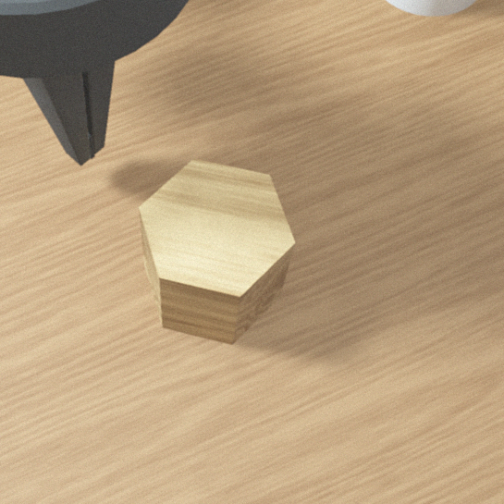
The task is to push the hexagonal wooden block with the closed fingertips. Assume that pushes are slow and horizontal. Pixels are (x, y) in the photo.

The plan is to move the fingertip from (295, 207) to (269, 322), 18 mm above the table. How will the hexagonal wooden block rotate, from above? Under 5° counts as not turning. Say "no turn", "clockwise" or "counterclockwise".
clockwise

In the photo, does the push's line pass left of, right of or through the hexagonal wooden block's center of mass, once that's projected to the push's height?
Right of it

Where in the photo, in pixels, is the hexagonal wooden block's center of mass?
(213, 254)
